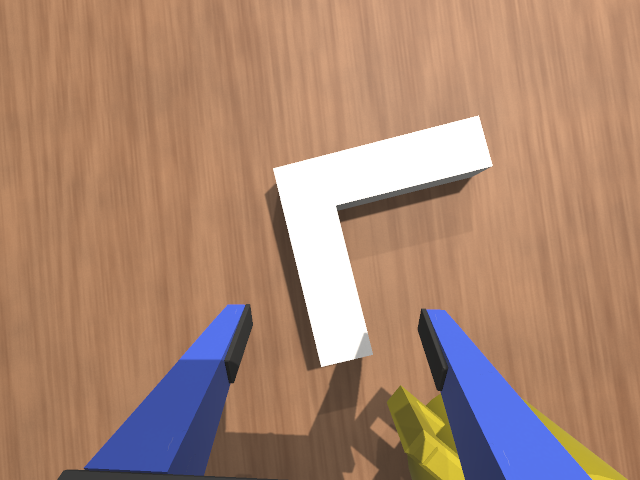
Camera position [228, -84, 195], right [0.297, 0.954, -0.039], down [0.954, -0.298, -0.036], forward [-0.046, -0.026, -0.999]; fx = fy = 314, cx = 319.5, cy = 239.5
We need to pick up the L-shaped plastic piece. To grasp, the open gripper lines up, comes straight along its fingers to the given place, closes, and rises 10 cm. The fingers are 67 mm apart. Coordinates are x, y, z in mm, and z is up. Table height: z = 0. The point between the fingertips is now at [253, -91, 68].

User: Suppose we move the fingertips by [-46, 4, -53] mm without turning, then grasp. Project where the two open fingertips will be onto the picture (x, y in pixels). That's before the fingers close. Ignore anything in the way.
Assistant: [259, 217] and [375, 218]

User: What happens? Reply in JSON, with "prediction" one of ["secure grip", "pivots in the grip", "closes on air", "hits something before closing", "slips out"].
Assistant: {"prediction": "secure grip"}
